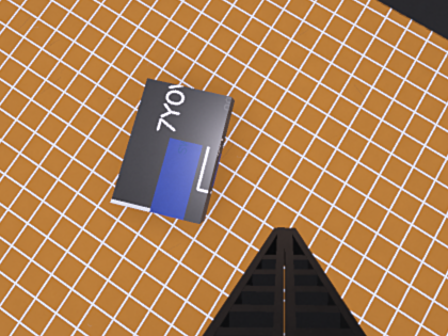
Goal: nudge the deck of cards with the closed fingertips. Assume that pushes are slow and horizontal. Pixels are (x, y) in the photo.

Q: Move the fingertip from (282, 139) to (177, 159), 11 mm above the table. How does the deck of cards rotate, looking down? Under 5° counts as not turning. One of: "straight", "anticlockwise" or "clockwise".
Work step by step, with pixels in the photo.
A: In the photo, it goes mostly left.
The center of mass is at (175, 148).
The push's line passes below the center of mass.
Pushing left, below the center of mass, turns it clockwise.
Answer: clockwise
